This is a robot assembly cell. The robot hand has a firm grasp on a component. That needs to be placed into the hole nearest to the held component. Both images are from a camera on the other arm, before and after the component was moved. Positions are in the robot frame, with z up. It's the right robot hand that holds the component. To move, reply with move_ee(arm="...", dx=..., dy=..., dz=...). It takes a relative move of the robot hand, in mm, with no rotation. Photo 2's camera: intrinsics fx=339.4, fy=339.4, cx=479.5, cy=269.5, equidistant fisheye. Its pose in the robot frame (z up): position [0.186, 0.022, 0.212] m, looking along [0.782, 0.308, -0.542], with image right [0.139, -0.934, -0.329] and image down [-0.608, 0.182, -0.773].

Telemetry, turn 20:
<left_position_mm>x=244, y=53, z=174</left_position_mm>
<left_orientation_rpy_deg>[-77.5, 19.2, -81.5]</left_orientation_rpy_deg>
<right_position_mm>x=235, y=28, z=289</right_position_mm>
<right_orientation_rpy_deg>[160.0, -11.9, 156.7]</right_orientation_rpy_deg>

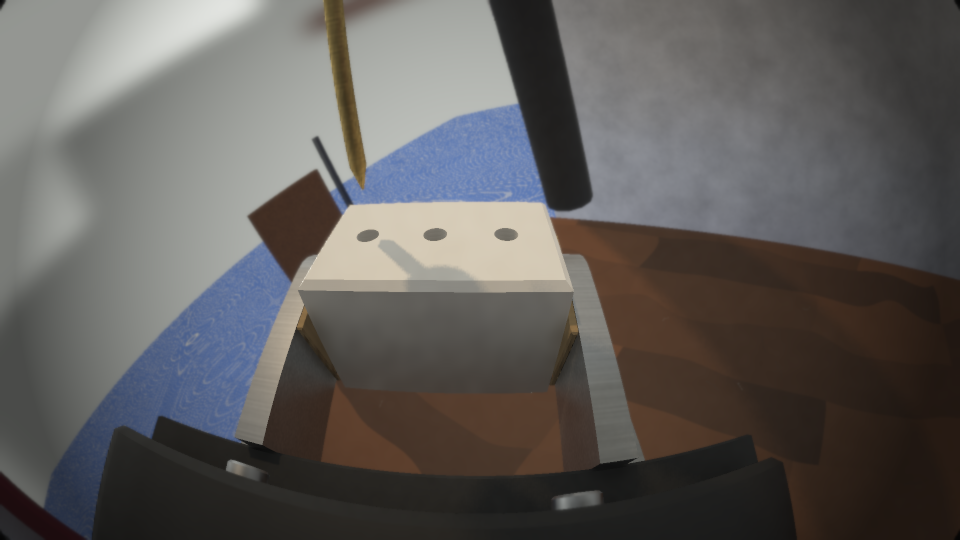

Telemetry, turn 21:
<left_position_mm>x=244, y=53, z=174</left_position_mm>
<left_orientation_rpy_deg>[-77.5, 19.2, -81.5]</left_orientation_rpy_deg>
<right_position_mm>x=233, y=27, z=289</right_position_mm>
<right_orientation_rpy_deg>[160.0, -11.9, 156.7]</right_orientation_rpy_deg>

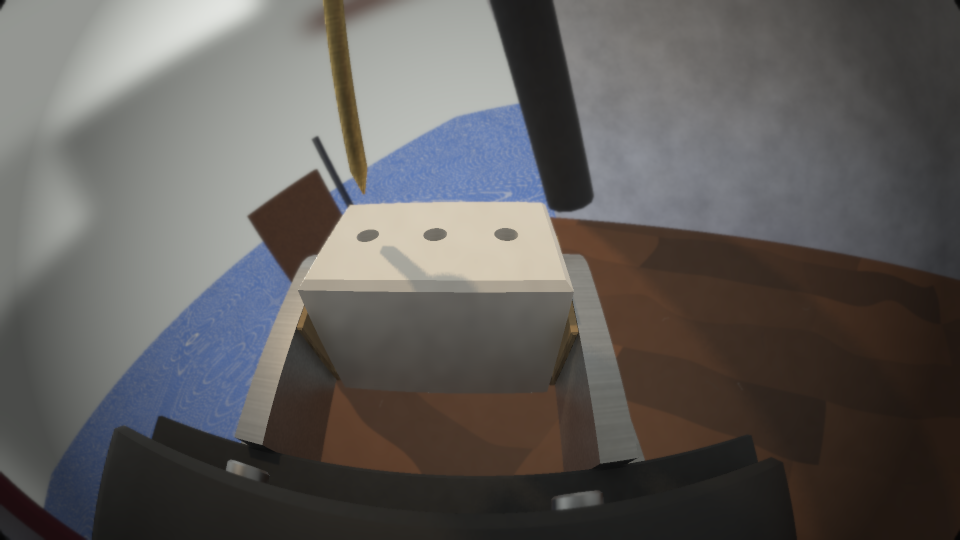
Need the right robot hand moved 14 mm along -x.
move_ee(arm="right", dx=-14, dy=0, dz=0)
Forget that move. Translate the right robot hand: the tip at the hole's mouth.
move_ee(arm="right", dx=1, dy=4, dz=-8)
